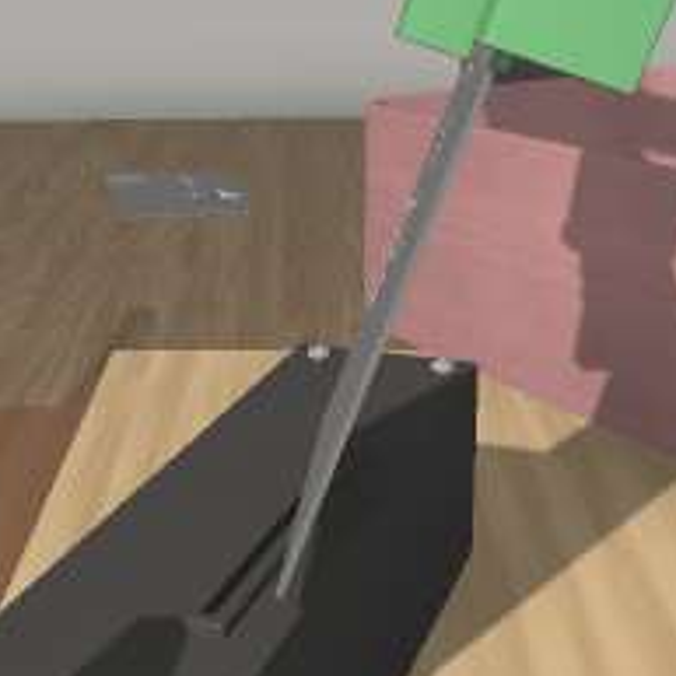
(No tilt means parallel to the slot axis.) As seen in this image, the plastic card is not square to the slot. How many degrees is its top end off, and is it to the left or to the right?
20 degrees, to the right

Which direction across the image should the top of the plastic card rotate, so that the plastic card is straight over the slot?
Left

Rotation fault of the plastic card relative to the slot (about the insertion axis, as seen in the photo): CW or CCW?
CCW

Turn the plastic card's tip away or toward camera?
toward

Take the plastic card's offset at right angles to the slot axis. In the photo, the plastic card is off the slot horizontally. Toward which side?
The right side

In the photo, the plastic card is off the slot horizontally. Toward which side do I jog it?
The left side
